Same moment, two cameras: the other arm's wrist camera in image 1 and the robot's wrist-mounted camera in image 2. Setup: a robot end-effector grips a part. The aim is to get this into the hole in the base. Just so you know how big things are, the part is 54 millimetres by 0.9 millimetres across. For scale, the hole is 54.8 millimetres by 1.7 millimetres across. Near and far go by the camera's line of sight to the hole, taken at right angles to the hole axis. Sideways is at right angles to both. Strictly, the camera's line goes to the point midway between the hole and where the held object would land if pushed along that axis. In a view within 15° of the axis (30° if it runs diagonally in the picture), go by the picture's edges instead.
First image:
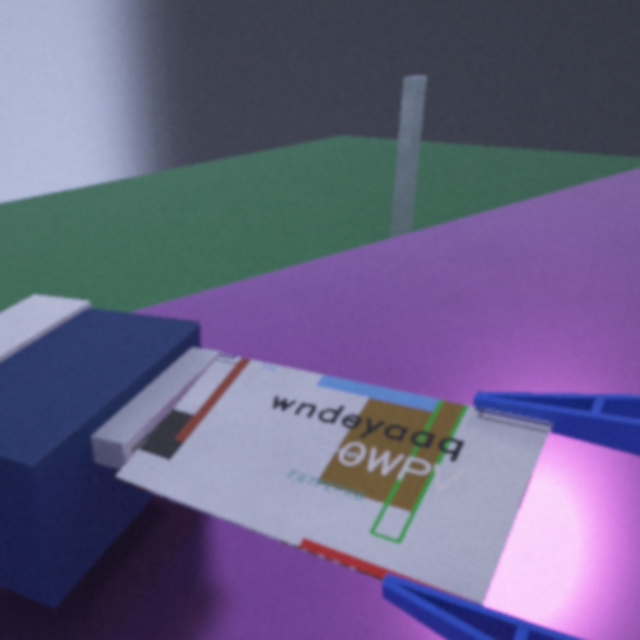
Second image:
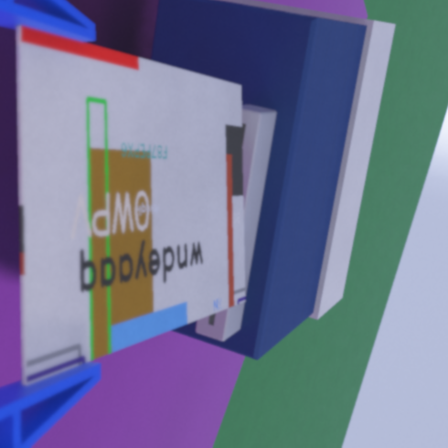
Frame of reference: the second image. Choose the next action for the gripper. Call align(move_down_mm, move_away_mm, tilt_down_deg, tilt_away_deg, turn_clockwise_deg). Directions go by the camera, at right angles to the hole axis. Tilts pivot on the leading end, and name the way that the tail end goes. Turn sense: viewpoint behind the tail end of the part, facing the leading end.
align(6.5, 9.5, 6, 5, 14)
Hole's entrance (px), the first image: x=178, y=405
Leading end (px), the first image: x=172, y=411
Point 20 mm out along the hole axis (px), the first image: x=242, y=417
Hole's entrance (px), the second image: x=226, y=226
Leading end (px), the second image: x=241, y=193
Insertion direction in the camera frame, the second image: [0.38, -0.13, 0.92]
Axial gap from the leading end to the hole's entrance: 3.6 mm
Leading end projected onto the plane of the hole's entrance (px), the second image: x=247, y=191
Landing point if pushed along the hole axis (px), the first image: x=160, y=408

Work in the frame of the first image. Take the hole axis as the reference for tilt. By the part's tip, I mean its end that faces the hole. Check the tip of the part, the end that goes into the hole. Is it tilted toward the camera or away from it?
Away from it

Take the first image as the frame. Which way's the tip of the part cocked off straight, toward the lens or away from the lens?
Away
